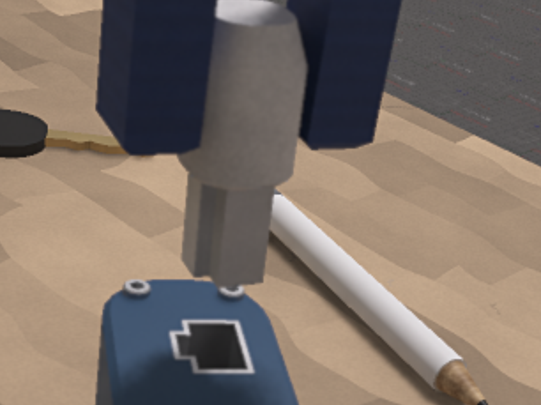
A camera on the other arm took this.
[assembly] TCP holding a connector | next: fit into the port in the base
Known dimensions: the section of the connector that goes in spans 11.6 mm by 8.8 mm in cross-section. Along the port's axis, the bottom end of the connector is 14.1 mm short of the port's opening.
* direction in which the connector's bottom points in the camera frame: [-0.14, 0.84, 0.52]
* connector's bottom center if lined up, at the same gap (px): (228, 262)
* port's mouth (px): (217, 345)

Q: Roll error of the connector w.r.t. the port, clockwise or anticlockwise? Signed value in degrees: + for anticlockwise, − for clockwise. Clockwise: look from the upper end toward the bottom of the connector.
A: +12

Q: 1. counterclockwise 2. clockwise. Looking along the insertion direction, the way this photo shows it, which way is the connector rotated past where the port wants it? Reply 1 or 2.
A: 1
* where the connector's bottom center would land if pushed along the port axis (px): (212, 350)
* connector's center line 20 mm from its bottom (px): (238, 131)

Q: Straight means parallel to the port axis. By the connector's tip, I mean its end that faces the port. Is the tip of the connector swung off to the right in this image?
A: Yes.

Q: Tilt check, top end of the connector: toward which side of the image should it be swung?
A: Right

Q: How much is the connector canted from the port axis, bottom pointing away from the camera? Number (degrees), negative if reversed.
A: 0
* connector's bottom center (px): (224, 266)
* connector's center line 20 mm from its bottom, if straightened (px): (243, 132)

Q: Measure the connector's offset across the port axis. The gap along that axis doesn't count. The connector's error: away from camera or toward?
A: Toward the camera.
